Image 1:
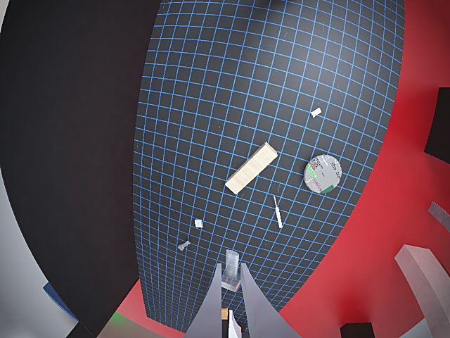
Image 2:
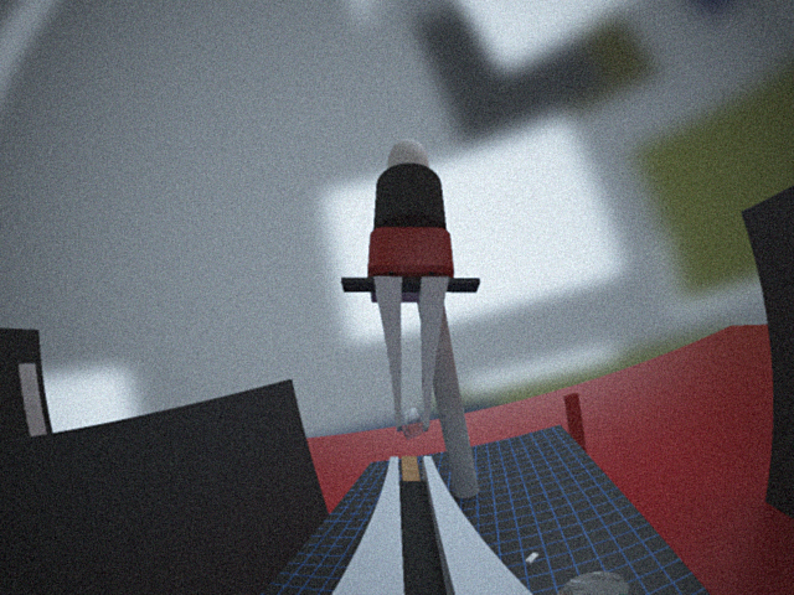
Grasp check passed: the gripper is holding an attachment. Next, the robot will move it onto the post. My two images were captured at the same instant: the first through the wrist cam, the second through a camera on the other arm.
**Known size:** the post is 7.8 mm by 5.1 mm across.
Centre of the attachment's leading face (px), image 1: (230, 284)
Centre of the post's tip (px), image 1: (224, 309)
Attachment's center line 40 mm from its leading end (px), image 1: (232, 257)
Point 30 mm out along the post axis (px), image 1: (224, 298)
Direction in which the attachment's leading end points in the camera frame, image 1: [-0.01, 0.91, 0.41]
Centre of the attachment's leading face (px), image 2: (413, 428)
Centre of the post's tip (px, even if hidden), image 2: (408, 459)
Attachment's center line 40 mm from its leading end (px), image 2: (410, 413)
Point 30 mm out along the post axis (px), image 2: (406, 438)
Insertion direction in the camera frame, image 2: [0.01, -0.01, -1.00]
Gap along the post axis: 54.9 mm
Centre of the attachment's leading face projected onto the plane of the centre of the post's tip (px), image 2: (419, 465)
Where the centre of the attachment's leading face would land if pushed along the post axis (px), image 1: (229, 306)
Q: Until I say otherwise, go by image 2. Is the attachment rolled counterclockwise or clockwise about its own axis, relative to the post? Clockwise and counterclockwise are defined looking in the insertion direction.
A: Clockwise
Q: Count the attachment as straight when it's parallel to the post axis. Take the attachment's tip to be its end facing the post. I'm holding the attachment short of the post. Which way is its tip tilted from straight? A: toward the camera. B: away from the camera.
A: A
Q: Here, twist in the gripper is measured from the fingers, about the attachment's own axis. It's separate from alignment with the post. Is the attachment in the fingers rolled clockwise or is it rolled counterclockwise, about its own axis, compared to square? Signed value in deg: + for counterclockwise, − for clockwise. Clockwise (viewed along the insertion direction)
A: -27.9
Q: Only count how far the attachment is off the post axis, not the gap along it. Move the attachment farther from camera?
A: No
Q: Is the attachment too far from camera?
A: Yes
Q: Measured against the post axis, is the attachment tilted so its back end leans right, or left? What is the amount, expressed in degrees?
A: 0.0°
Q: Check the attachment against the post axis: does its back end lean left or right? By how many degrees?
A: 0.0°
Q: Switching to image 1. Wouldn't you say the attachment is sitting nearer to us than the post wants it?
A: No
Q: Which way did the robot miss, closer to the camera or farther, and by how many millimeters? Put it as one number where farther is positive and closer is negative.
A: +3.9 mm
